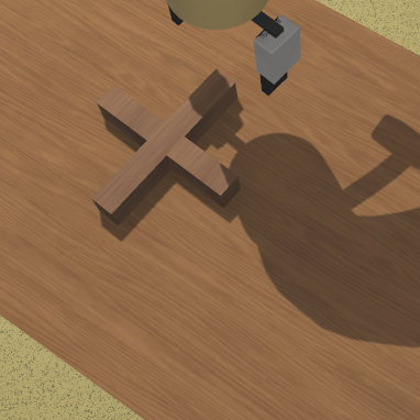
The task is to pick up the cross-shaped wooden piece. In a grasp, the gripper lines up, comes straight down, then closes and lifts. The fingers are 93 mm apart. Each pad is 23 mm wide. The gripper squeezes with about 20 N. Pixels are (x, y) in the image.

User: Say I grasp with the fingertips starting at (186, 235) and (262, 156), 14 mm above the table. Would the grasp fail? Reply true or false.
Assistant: false
